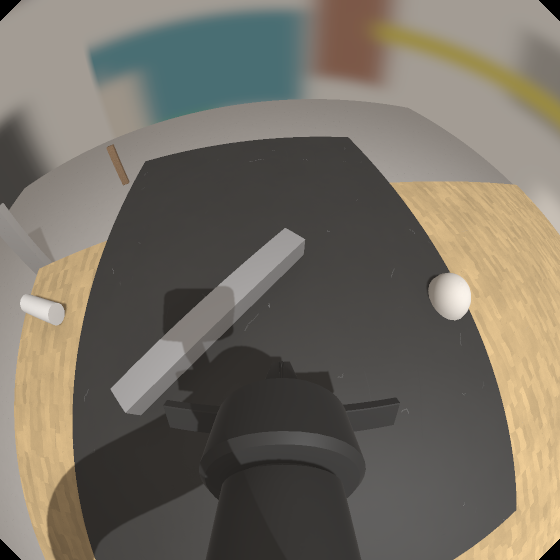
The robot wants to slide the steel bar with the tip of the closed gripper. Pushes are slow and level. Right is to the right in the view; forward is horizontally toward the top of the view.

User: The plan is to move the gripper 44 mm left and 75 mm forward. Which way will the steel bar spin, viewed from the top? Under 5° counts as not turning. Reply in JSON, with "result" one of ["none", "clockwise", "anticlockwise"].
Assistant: {"result": "anticlockwise"}
